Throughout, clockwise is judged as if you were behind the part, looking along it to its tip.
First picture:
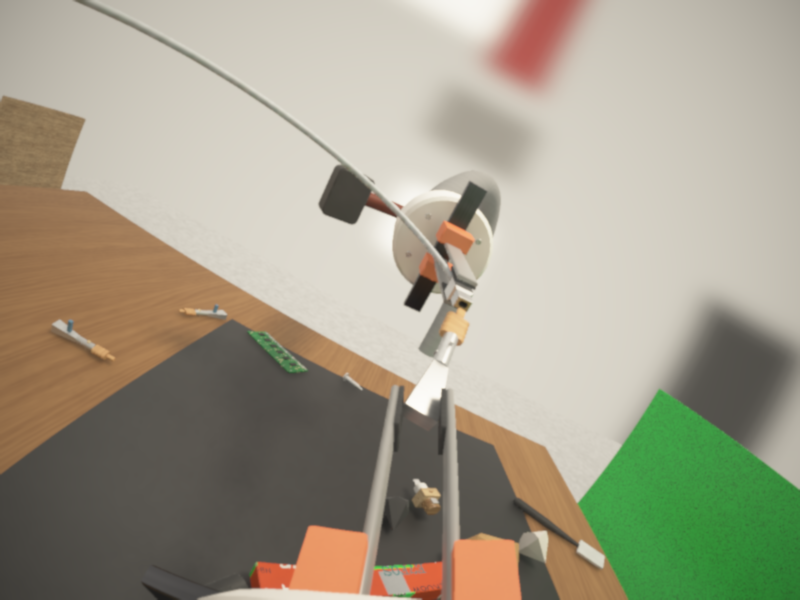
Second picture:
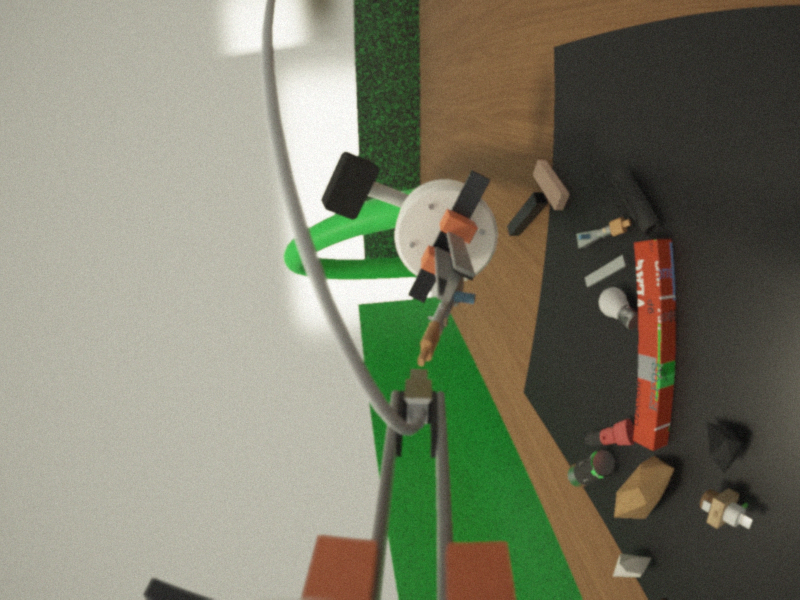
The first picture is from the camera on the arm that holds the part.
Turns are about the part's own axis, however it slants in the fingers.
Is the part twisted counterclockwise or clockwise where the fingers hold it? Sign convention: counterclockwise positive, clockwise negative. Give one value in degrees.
-25
